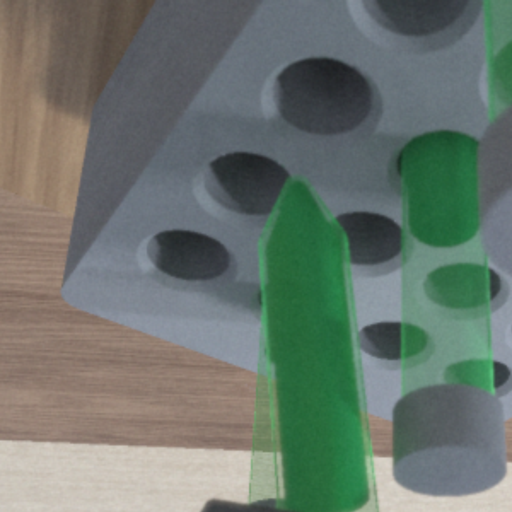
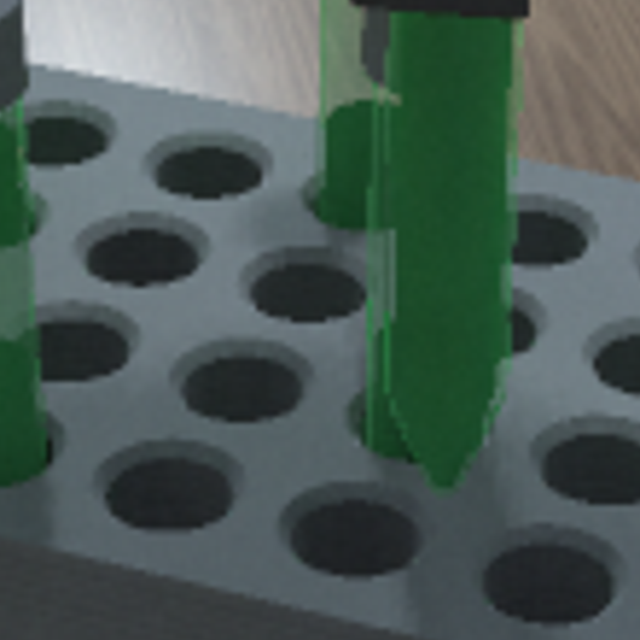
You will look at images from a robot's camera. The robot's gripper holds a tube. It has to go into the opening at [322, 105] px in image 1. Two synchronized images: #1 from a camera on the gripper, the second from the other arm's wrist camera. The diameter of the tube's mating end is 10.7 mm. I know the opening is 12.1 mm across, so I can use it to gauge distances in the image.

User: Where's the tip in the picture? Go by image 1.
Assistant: (297, 182)
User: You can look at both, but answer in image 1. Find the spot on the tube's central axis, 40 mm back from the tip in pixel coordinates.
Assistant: (324, 471)
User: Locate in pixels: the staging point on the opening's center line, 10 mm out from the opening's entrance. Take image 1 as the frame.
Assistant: (319, 169)
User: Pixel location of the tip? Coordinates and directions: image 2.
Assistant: (442, 488)
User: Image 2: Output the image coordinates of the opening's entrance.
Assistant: (356, 527)
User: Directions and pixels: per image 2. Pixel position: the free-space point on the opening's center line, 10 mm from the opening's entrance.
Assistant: (358, 435)
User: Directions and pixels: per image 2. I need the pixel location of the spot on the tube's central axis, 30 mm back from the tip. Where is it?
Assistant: (452, 161)
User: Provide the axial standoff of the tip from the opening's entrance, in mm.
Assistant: 5 mm
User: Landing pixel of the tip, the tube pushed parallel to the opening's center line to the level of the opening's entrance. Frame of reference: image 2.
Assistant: (440, 537)
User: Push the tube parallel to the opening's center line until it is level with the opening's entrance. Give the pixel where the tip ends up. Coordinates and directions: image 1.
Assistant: (299, 148)
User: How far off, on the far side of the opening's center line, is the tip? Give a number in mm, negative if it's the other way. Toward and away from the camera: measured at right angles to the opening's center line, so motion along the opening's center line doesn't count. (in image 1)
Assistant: 7
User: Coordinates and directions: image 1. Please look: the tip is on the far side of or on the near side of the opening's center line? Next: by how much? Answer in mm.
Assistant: far side, 7 mm
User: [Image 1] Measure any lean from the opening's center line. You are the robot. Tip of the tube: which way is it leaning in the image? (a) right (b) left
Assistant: b
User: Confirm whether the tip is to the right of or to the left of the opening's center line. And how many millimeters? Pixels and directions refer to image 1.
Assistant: left, 3 mm
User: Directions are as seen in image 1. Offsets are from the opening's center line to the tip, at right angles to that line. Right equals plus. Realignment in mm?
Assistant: 3 mm
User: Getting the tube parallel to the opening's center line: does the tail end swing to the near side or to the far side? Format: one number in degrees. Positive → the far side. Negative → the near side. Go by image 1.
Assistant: 0
